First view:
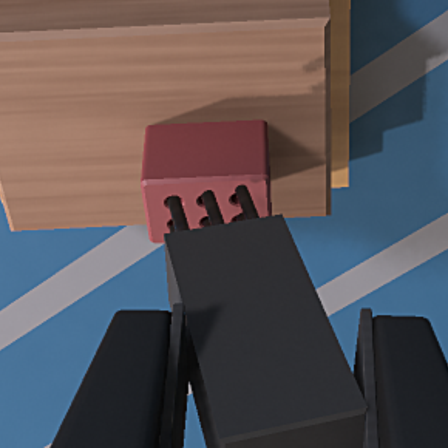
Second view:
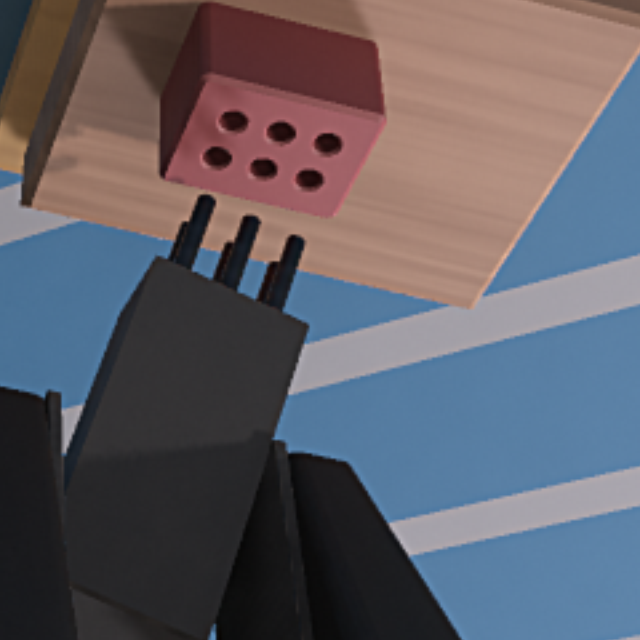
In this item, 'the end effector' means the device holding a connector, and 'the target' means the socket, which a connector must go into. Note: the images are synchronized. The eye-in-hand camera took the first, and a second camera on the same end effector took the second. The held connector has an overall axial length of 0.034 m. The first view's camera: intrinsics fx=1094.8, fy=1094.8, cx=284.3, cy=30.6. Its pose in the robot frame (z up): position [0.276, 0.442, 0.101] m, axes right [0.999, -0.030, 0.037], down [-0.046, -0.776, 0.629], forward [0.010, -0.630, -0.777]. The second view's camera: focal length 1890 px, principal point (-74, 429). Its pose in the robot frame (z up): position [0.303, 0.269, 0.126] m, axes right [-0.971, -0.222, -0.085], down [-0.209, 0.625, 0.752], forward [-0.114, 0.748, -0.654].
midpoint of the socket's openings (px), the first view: (207, 212)
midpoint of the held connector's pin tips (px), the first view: (208, 209)
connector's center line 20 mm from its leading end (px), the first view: (254, 341)
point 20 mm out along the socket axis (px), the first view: (204, 373)
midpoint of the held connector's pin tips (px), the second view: (242, 234)
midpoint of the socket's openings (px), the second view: (270, 151)
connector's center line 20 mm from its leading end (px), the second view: (163, 456)
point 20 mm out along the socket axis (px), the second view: (281, 355)
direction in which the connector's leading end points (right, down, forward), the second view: [0.35, -0.79, 0.50]
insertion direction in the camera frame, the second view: [0.08, -0.75, 0.65]
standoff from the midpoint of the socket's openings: 4 mm
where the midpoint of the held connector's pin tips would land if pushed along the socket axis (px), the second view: (241, 197)
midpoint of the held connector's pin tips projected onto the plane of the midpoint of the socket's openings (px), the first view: (209, 181)

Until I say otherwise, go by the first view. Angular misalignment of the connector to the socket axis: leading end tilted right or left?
left

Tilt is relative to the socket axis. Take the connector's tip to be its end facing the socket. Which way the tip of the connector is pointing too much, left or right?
It points too much to the left.

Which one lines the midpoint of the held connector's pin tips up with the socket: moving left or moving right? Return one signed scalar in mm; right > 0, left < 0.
0

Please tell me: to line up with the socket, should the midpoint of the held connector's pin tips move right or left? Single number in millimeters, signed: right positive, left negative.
0

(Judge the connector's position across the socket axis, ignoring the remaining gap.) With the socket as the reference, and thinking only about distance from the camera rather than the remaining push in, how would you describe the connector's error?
Closer to the camera than the target

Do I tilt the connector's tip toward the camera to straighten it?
Yes.

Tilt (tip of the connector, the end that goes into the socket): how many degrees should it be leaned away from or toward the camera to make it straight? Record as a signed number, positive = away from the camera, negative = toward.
-13°

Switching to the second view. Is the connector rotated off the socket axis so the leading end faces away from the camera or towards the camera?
towards

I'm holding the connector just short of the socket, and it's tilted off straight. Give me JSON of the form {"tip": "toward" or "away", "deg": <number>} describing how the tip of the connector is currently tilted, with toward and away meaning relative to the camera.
{"tip": "toward", "deg": 6}

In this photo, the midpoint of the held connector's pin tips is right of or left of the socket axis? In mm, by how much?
2 mm left

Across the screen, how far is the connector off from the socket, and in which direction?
2 mm to the left
